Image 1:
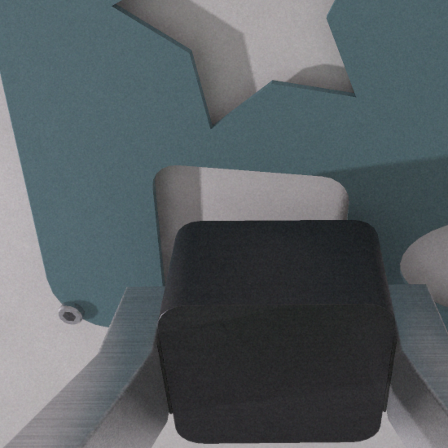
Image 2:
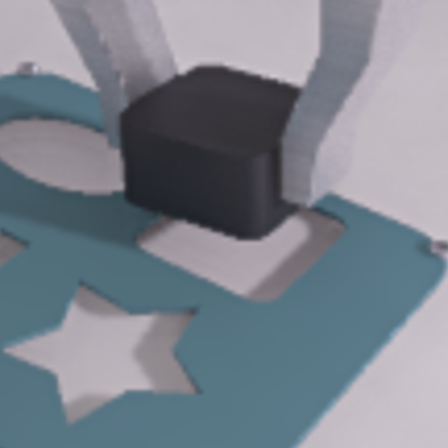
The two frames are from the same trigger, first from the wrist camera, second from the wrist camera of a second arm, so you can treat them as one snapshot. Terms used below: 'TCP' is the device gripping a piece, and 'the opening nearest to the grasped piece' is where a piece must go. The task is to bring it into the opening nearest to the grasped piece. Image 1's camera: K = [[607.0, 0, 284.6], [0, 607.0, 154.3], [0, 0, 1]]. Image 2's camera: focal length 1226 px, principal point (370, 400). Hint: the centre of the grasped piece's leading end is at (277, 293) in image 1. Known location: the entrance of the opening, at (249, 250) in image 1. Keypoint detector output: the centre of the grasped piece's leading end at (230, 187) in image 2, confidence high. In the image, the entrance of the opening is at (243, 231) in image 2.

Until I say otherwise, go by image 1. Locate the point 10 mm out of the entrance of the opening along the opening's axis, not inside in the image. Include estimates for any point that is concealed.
(242, 278)
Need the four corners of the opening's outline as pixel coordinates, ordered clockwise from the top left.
(150, 163), (351, 178), (337, 327), (165, 310)
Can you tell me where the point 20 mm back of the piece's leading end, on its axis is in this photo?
(277, 366)
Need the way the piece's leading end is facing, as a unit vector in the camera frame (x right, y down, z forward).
[-0.01, -0.56, 0.83]
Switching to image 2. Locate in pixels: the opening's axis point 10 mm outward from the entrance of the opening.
(244, 201)
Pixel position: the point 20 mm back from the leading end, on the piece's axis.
(228, 120)
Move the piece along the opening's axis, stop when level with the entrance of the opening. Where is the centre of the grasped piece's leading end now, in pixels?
(229, 212)
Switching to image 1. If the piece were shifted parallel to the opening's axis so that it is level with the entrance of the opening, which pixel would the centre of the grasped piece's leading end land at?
(281, 269)
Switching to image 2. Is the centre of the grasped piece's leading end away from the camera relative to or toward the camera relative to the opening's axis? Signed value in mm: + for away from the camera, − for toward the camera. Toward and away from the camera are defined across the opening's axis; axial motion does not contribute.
+8
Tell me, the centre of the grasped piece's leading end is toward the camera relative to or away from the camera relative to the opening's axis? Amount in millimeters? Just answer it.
Away, 8 mm
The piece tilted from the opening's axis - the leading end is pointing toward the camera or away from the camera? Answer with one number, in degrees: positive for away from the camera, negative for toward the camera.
-6.6
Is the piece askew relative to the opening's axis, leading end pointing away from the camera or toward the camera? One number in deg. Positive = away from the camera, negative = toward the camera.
-6.6
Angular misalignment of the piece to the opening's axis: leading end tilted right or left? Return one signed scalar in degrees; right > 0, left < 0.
+3.7
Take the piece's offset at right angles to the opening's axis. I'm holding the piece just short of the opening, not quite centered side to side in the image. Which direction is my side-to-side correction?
Rightward.
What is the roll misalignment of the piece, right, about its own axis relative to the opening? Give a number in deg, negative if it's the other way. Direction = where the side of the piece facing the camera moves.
+1.4
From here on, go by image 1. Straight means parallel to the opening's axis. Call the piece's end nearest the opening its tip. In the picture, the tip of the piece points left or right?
left
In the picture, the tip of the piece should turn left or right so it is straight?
right
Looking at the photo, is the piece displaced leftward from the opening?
No
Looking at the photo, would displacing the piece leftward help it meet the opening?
Yes
